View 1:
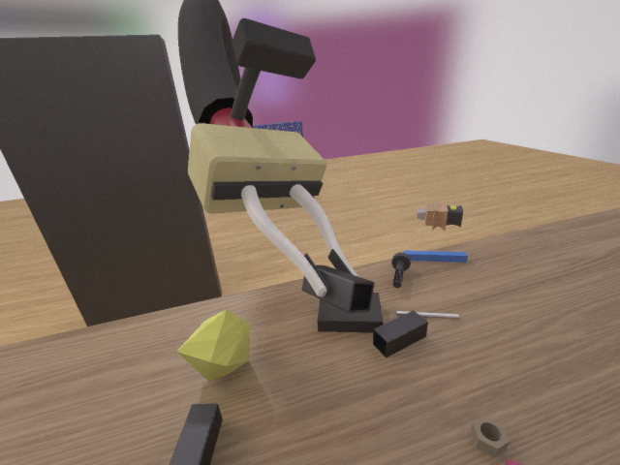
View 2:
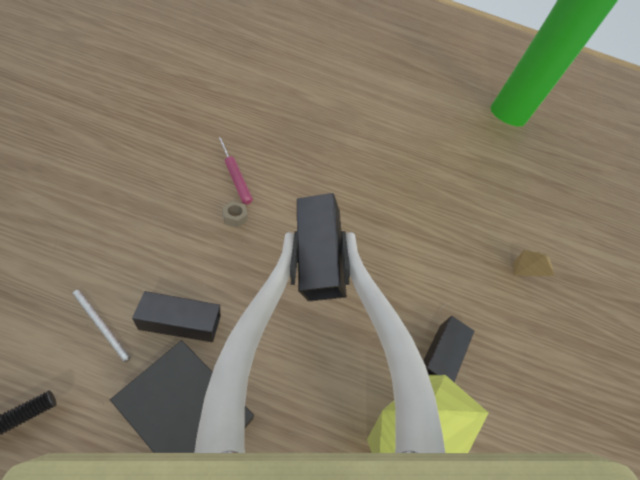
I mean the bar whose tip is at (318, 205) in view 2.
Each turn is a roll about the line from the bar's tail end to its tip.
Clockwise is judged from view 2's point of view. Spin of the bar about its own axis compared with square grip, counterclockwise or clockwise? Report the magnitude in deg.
13 degrees counterclockwise
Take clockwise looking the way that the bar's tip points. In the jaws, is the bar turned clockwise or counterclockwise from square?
counterclockwise
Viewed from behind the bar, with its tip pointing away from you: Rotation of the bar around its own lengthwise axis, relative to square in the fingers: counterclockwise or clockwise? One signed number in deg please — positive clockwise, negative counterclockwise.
-13
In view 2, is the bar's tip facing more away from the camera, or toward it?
away
